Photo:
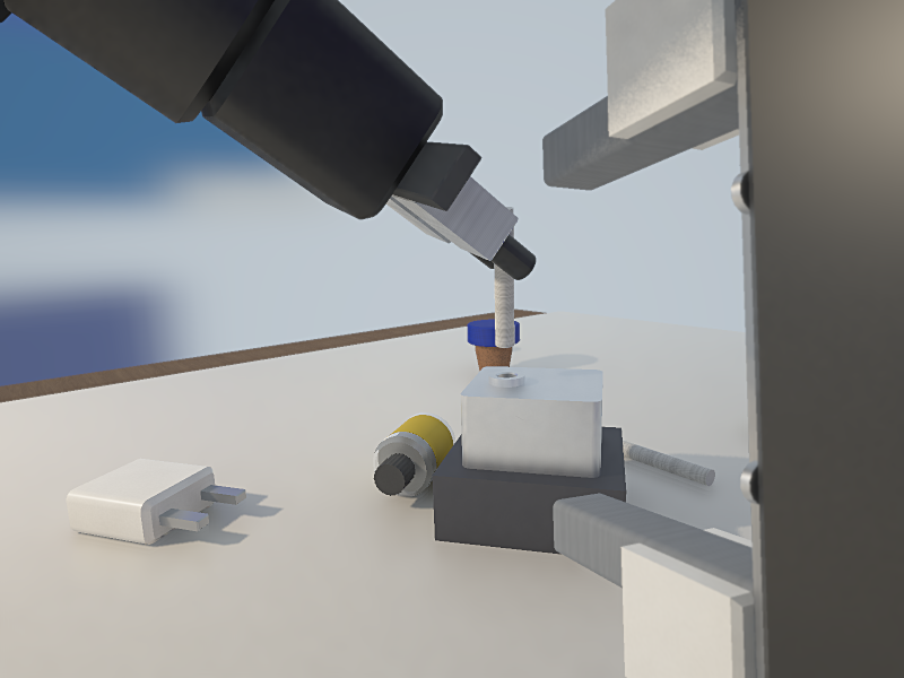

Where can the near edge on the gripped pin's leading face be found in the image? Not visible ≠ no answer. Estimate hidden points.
[505, 348]
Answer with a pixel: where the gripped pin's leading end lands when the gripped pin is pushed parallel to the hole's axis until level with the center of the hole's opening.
[505, 371]
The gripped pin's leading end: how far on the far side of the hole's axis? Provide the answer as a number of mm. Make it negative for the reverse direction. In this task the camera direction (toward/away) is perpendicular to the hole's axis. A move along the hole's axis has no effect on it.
6.0
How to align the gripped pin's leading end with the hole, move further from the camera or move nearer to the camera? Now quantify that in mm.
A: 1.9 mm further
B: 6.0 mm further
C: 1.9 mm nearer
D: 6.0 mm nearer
D
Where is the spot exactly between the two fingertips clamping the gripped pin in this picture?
[510, 261]
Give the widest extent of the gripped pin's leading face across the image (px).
19 px
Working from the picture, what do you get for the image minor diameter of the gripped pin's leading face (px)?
7 px
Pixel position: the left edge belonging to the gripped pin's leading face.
[495, 344]
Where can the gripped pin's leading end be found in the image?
[505, 344]
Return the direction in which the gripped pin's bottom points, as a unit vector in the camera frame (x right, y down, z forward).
[0.04, 0.93, 0.38]
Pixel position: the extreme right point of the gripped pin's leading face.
[514, 344]
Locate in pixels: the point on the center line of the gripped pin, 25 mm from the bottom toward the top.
[504, 285]
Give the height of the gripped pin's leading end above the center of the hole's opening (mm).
11.3 mm
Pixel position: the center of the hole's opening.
[506, 374]
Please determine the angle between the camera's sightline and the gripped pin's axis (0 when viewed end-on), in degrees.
68 degrees
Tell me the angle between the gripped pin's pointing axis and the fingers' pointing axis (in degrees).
49 degrees
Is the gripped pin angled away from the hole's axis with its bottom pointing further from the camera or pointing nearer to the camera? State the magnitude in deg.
Further, 11 degrees
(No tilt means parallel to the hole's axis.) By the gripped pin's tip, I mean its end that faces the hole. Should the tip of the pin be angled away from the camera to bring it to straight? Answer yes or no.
no
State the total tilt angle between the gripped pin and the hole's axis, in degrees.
11 degrees
